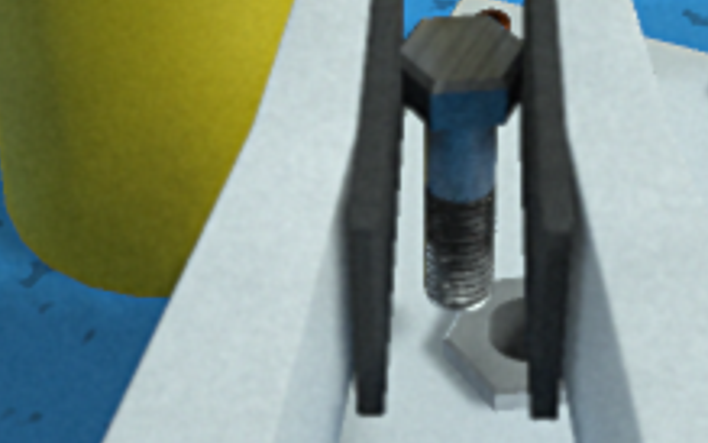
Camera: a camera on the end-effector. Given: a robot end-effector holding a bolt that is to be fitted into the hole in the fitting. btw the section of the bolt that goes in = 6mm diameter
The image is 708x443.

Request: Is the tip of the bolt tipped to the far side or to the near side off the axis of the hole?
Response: Near side
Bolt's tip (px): [458, 289]
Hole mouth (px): [526, 329]
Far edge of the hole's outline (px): [526, 297]
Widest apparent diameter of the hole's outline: 82 px
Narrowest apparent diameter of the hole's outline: 64 px
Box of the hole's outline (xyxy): [485, 297, 567, 362]
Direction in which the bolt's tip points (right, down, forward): [0.01, 0.81, 0.58]
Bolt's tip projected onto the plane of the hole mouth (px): [459, 333]
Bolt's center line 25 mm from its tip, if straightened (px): [453, 65]
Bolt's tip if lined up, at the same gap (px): [527, 285]
